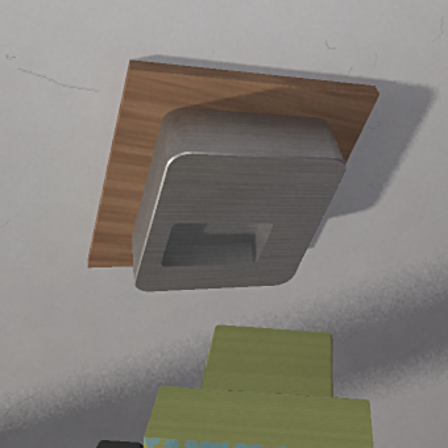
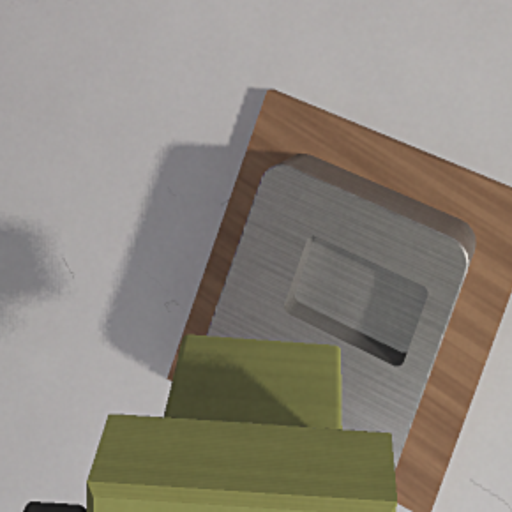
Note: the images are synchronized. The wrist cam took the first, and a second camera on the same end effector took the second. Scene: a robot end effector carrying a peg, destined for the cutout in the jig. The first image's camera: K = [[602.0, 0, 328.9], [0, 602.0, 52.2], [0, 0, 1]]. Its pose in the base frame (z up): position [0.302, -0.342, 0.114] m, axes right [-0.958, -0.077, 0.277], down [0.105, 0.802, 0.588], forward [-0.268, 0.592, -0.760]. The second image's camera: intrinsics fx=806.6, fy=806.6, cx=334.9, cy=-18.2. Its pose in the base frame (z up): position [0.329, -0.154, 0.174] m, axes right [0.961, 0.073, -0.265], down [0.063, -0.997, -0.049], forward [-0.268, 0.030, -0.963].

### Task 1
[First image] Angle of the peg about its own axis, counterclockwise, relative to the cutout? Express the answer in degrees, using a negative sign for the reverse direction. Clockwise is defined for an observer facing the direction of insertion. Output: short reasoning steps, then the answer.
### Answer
Across its leading end, its midline runs from [213, 354] to [329, 362]
Matched to the cutout, that would run from [215, 344] to [326, 372]
So it's rolled about 12° counterclockwise
Answer: +12
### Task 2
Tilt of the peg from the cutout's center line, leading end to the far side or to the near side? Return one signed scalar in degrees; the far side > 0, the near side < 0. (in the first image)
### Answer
+21
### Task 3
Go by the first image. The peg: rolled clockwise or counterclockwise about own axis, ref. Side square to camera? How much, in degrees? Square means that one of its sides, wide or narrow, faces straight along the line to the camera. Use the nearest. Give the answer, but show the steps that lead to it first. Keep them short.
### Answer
Across its leading end, its midline runs from [213, 354] to [329, 362]
Square to the camera, that would run from [213, 353] to [329, 363]
So it's rolled about 1° counterclockwise
Answer: 1° counterclockwise
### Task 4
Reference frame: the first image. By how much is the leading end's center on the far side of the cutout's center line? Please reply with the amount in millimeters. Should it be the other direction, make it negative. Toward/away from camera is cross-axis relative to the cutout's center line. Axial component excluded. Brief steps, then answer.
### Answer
The first image: leading end at [271, 358], cutout at [217, 244]
The second image: leading end at [258, 380], cutout at [354, 300]
Let g be the gap along the axis, d the offset away from the first image's camera, and s the offset to the right in the first image
s ≈ 7.3 mm
In the first image it looks 25.3 mm out along the axis: 0.81 g + 0.59 d - 0.02 s = 25.3
In the second image it looks 18.7 mm out along the axis: 0.39 g - 0.74 d + 0.55 s = 18.7
Solving: g = 33.1 mm, d = -2.4 mm
Answer: -2.4
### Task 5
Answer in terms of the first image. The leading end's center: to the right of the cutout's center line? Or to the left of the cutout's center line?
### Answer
Right
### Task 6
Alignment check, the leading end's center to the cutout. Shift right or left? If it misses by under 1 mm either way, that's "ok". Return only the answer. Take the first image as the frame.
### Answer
Left
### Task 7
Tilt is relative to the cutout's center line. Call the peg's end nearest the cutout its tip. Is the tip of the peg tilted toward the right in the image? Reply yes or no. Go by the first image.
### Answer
yes
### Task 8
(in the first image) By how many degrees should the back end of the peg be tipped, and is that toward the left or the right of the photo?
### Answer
14°, toward the right.
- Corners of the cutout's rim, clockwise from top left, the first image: [173, 223], [274, 223], [256, 263], [159, 266]
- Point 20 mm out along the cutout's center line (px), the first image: [229, 317]
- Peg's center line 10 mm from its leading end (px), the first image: [267, 398]
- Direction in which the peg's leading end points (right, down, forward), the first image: [-0.01, -0.30, 0.95]
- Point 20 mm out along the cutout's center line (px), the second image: [326, 338]
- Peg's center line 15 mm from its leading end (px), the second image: [249, 462]
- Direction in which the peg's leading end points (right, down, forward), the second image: [-0.01, -0.30, 0.95]
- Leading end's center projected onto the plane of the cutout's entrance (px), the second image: [318, 309]
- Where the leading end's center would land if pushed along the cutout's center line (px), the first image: [245, 232]
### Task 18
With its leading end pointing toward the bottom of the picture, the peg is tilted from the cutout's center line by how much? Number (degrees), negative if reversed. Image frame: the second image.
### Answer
-20
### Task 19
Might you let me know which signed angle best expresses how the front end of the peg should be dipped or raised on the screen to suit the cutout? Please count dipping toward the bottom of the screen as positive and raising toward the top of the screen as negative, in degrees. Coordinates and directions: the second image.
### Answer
+20°
